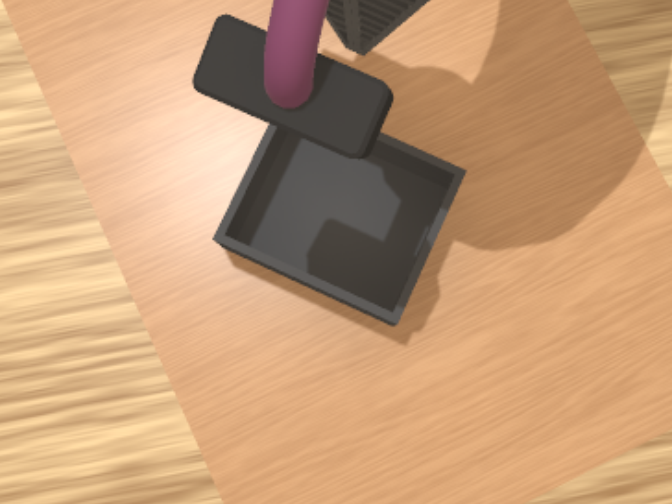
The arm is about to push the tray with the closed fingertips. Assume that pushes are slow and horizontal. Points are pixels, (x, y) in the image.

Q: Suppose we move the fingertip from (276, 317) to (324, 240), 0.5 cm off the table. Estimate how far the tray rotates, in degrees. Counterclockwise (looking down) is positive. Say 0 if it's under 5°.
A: 0
